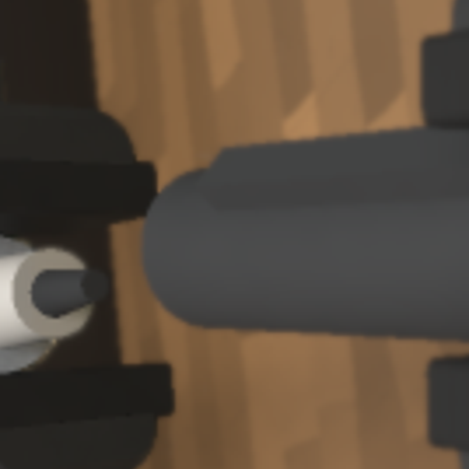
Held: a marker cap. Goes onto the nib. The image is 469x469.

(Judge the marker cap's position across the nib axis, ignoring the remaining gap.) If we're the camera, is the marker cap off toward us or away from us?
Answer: away from us
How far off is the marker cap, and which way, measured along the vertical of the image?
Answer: 1.0 mm toward the top
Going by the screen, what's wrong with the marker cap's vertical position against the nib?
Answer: It's high
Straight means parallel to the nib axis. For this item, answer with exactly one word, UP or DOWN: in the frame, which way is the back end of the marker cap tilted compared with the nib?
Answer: DOWN
